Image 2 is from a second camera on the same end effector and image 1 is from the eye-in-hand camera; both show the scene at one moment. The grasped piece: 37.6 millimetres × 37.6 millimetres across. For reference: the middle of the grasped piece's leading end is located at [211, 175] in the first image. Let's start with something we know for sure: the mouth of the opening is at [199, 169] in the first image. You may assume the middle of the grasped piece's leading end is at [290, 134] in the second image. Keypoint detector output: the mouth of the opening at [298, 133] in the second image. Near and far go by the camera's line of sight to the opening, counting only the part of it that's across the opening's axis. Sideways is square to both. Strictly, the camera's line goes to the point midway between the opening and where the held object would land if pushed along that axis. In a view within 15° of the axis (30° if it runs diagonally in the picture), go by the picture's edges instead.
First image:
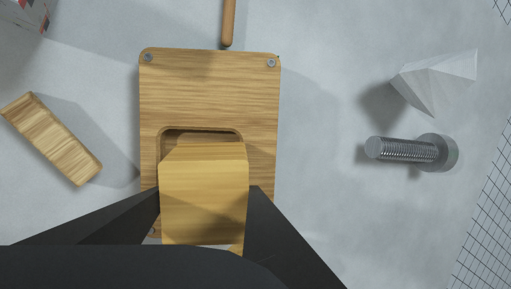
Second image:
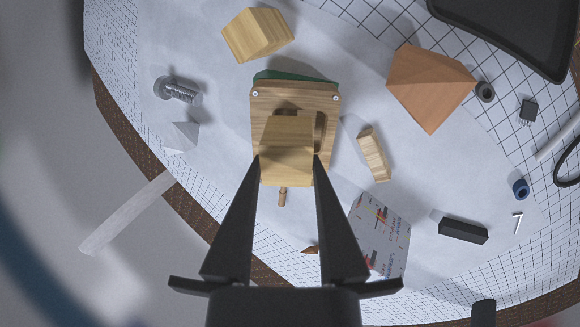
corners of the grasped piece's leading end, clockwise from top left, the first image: [176, 142], [245, 141], [245, 206], [179, 208]
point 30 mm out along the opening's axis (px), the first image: [190, 184]
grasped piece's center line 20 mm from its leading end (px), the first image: [209, 185]
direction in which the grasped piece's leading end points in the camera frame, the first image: [-0.06, -0.17, 0.98]
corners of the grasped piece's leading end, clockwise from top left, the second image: [267, 115], [312, 116], [310, 152], [270, 151]
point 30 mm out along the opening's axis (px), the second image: [299, 152]
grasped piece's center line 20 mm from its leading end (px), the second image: [288, 147]
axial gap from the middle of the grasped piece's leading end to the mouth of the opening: 6 mm
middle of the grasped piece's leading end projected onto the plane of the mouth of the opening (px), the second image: [290, 131]
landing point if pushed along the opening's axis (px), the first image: [213, 172]

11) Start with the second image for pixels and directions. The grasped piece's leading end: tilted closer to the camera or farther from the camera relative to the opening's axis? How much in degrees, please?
0.7 degrees farther

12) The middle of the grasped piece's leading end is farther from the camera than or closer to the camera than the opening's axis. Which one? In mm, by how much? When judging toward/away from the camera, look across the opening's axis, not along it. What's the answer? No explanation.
2 mm closer

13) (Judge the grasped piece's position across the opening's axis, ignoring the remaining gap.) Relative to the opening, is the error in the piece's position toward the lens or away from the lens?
Toward the lens

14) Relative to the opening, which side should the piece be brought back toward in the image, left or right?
Right

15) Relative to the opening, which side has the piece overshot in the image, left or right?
Left

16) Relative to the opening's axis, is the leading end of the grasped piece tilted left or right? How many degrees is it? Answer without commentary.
2.2 degrees right

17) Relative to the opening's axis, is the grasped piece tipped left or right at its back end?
left

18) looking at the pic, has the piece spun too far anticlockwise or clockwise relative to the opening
anticlockwise

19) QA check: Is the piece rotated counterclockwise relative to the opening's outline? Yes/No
Yes
